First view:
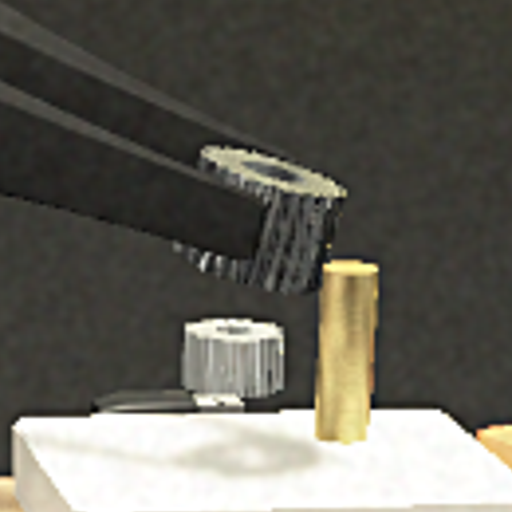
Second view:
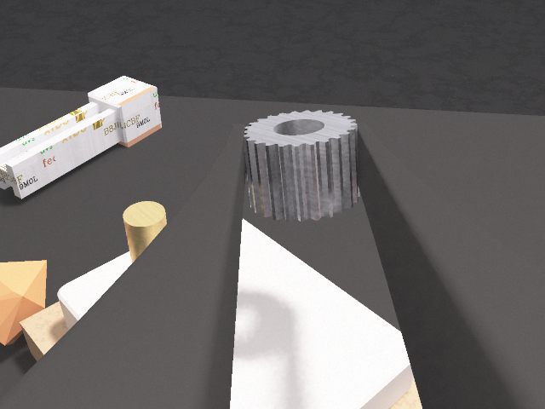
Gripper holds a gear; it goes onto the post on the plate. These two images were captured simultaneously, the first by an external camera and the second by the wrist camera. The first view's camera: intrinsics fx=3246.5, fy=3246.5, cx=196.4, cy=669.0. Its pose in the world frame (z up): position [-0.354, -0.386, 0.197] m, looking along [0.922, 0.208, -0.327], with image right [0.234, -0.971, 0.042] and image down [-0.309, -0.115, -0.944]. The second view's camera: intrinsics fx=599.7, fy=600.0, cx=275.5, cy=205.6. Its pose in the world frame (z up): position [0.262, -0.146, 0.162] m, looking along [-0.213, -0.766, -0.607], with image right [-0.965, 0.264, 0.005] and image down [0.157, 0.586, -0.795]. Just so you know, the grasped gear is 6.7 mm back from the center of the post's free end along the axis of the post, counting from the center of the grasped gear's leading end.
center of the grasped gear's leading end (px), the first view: (245, 267)
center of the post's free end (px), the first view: (350, 267)
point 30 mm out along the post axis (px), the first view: (359, 114)
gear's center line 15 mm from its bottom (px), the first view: (268, 190)
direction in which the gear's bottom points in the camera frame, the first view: [-0.28, 0.90, 0.33]
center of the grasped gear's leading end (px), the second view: (304, 197)
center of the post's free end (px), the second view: (144, 213)
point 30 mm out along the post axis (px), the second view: (127, 111)
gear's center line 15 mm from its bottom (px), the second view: (299, 141)
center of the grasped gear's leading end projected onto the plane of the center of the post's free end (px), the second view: (303, 218)
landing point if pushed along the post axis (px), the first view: (243, 303)

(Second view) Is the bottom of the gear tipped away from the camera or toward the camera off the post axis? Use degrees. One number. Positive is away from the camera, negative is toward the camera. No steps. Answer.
-13

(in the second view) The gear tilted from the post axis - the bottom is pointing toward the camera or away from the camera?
toward

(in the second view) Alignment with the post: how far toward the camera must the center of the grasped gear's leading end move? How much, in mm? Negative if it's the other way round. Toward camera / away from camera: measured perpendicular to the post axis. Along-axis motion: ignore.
-6.1

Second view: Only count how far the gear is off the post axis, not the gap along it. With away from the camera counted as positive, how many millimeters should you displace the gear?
6.1 mm

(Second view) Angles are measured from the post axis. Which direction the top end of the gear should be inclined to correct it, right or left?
It should be inclined to the right.

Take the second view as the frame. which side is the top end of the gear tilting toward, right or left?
left

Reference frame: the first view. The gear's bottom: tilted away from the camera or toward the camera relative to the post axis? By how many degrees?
away, 1 degree

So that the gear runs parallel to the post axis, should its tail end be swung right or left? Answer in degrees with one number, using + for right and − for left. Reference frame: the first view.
-14

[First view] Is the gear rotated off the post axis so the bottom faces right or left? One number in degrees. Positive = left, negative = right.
14
